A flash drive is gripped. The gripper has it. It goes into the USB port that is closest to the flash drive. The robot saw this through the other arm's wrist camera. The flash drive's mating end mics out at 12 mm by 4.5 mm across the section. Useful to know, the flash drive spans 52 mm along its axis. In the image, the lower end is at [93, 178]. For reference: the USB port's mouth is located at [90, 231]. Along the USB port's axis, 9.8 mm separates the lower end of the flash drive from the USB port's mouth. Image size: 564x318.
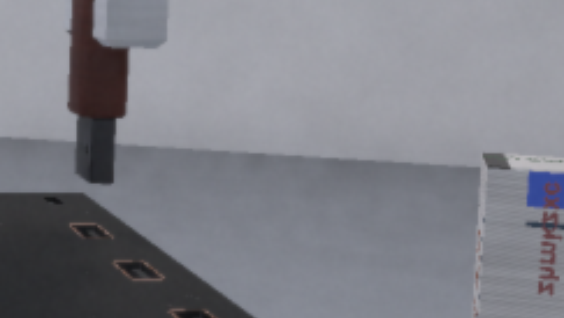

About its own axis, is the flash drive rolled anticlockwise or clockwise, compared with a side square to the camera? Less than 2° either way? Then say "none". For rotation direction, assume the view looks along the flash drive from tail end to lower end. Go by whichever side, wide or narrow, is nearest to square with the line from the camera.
Anticlockwise
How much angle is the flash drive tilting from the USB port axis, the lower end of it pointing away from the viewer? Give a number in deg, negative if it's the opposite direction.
0
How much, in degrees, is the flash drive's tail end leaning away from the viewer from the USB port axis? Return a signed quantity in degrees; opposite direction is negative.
0
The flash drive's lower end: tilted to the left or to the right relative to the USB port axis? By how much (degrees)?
0°
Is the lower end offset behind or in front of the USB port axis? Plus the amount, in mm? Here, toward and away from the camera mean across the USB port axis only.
Hard to tell from this view: probably between 3 mm in front and 7 mm behind. A closer look or another angle would help.
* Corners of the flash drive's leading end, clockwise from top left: [74, 173], [97, 173], [113, 184], [89, 184]
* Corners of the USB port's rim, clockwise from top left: [69, 224], [95, 224], [112, 238], [85, 238]
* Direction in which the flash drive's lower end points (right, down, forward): [-0.04, 1.00, 0.07]
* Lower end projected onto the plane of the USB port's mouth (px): [91, 231]
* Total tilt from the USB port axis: 0°
